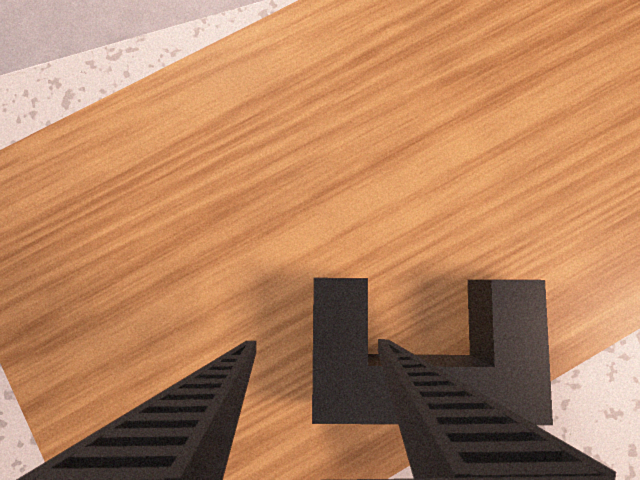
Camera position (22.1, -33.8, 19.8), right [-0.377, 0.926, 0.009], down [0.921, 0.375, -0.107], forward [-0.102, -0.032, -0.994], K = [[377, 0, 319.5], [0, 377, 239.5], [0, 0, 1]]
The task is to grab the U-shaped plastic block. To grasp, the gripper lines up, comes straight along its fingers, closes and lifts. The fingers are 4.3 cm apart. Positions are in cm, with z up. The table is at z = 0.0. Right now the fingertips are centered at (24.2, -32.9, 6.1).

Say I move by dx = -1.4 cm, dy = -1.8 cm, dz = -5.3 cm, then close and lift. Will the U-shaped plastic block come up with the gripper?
No

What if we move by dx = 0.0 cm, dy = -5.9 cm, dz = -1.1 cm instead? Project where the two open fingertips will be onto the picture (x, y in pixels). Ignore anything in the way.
(121, 282) and (232, 281)
